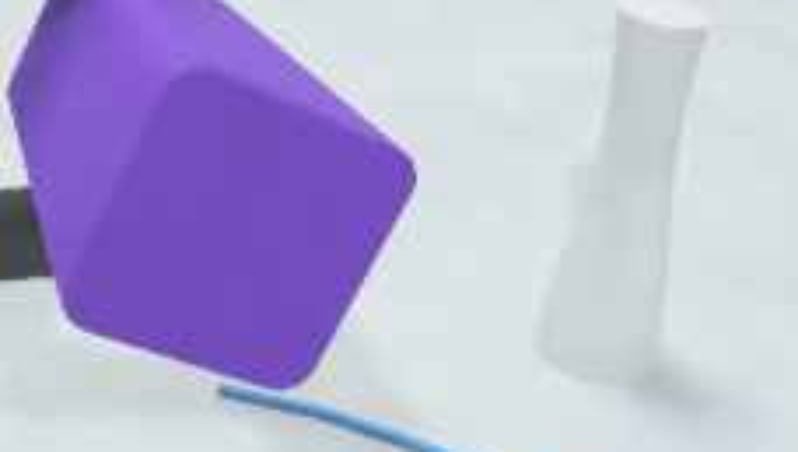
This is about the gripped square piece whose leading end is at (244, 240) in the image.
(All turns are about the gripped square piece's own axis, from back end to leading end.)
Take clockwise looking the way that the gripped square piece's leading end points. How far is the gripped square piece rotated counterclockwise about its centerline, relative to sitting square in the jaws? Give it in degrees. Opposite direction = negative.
26
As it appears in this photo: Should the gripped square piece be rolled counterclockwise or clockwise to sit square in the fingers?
counterclockwise
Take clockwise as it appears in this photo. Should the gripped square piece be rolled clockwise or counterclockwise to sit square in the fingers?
counterclockwise
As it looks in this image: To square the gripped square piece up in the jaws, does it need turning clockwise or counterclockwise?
counterclockwise
